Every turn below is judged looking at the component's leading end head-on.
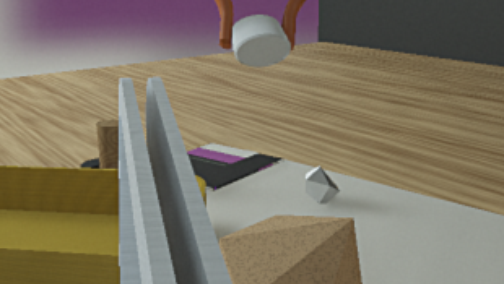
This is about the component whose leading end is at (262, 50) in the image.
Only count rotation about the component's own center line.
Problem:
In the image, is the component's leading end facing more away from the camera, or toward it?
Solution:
toward
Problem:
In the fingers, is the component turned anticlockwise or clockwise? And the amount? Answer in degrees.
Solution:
12 deg anticlockwise
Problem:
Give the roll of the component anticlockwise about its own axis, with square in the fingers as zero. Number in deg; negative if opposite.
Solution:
12
